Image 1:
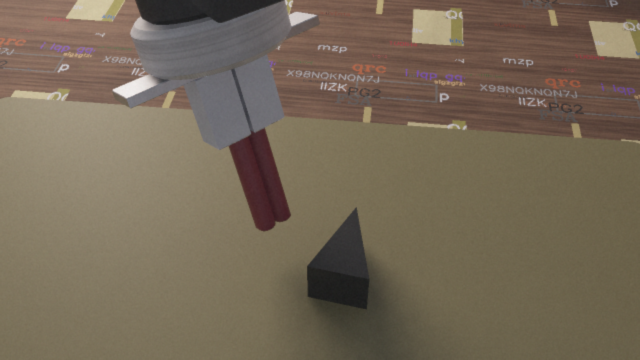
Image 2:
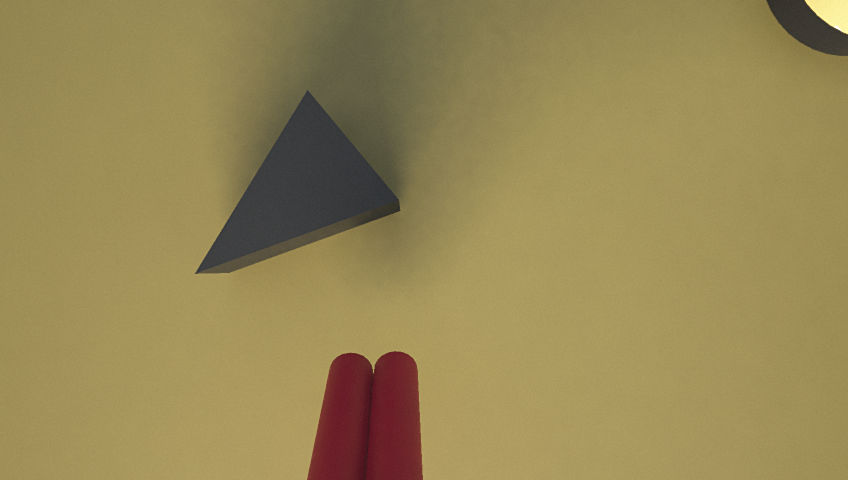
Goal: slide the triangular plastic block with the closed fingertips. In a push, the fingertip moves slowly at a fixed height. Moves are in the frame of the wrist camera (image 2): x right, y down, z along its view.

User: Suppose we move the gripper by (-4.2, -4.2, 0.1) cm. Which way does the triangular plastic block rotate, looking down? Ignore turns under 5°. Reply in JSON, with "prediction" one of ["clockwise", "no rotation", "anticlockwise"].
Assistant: {"prediction": "clockwise"}
